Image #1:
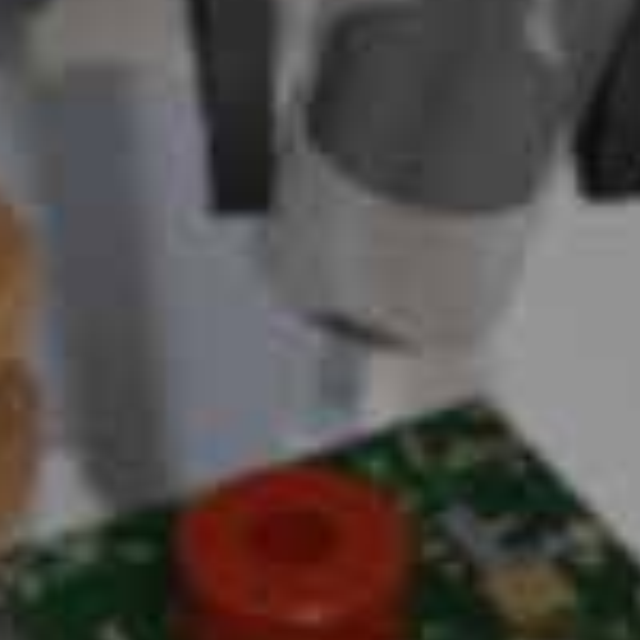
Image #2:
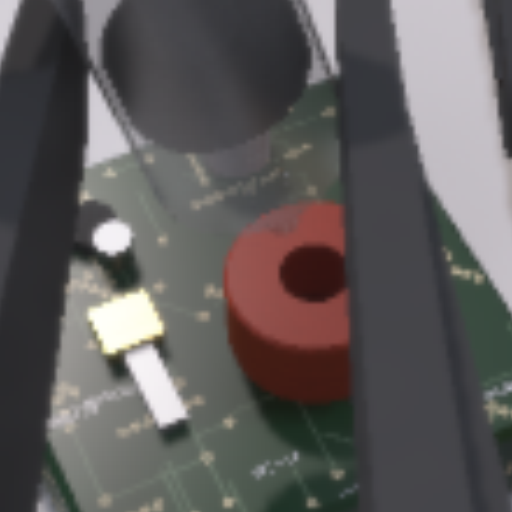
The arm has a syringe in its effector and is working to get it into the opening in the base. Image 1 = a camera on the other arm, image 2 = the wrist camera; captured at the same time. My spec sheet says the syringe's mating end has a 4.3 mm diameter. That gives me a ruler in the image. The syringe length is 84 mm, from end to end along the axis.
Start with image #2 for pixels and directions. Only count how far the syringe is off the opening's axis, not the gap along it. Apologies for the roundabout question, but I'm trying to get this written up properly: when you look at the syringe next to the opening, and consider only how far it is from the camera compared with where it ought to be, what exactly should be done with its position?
Move it farther from the camera
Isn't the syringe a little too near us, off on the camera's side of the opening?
Yes
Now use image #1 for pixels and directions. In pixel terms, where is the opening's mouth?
(292, 536)
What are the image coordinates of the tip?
(334, 398)
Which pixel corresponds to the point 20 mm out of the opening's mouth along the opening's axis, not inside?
(299, 330)
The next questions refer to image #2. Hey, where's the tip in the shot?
(282, 220)
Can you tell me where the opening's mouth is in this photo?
(314, 272)
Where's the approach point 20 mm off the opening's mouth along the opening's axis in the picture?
(312, 148)
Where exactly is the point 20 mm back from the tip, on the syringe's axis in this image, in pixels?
(223, 91)
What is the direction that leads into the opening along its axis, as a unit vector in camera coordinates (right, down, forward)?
[0.00, 0.66, 0.75]
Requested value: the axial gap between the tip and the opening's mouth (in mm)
11.9
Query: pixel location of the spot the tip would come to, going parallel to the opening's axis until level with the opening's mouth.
(285, 292)
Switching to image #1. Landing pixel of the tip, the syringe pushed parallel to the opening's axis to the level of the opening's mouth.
(328, 517)
